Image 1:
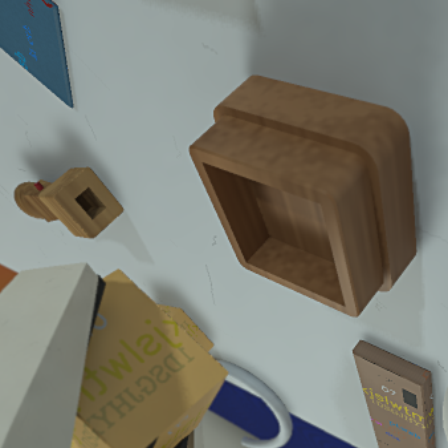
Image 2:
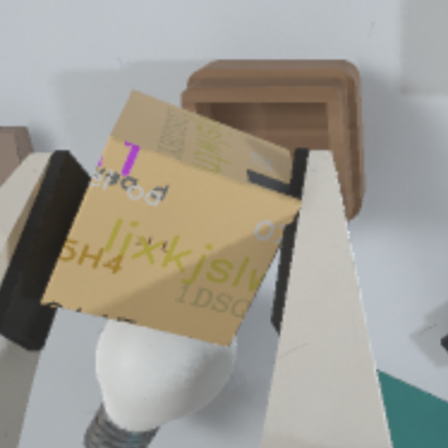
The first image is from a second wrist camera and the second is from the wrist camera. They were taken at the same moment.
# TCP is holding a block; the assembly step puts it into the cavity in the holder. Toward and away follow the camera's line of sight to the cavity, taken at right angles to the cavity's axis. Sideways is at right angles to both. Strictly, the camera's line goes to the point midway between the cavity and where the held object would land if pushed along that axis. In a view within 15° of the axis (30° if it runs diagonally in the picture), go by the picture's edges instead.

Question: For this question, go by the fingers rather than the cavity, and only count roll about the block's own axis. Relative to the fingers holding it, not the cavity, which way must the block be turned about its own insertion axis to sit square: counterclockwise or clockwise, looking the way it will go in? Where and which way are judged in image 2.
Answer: Counterclockwise

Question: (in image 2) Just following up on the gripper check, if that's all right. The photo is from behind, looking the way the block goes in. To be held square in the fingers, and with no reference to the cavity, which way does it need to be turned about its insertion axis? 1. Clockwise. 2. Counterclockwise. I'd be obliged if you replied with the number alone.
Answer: 2

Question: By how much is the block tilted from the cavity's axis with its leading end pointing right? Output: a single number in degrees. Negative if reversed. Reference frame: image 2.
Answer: -16.3

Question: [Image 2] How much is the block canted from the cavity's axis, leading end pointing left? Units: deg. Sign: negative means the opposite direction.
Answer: 16.3

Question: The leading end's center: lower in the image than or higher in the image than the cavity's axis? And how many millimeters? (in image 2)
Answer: Higher, 7.2 mm

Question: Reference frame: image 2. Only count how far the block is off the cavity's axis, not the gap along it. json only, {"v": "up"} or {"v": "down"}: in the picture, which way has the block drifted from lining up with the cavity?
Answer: {"v": "up"}

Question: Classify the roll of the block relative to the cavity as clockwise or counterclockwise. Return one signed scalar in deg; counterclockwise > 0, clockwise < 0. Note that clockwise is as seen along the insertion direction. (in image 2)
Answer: -29.4

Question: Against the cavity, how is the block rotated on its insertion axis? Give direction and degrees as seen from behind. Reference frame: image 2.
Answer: Clockwise 29.4°

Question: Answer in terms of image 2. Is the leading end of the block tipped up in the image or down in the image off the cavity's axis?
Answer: Up

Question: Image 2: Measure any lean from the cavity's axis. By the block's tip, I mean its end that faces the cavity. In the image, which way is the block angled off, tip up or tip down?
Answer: Tip up
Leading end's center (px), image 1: (163, 354)
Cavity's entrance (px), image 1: (277, 238)
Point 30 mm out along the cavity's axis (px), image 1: (177, 349)
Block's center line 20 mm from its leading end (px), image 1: (76, 421)
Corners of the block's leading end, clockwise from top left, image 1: (119, 267), (230, 371), (198, 424), (108, 339)
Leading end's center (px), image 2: (184, 187)
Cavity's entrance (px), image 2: (267, 163)
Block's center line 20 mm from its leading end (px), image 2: (176, 243)
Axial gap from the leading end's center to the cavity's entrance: 30.5 mm
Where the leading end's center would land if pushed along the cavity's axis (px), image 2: (235, 133)
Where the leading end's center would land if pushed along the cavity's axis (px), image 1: (259, 248)
